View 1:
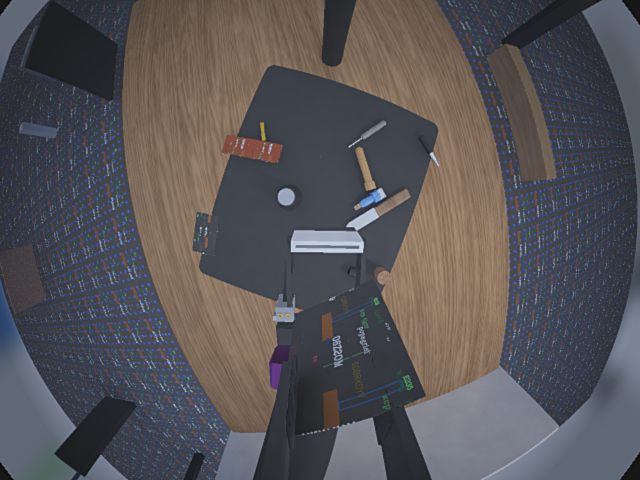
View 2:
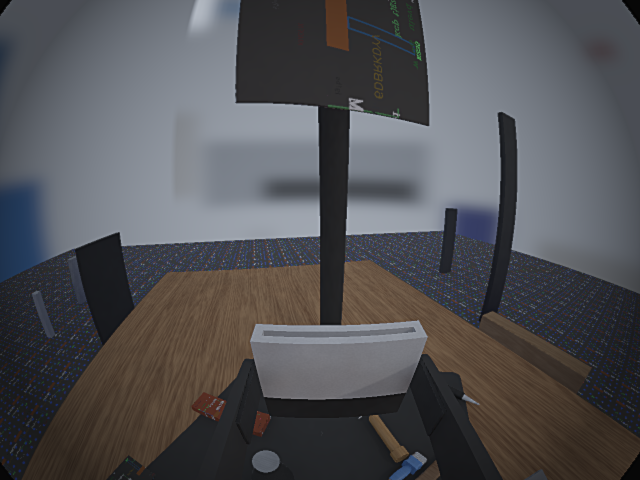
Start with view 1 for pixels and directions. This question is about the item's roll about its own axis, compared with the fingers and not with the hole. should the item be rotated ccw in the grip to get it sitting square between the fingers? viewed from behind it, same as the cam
no
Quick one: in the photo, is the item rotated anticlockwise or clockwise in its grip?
It's rotated anticlockwise in its grip.
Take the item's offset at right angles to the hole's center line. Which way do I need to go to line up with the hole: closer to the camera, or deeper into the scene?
Closer to the camera.
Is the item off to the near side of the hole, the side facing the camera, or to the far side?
far
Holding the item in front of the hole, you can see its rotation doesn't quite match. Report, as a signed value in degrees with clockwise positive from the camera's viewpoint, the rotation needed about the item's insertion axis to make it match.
+28.5 degrees
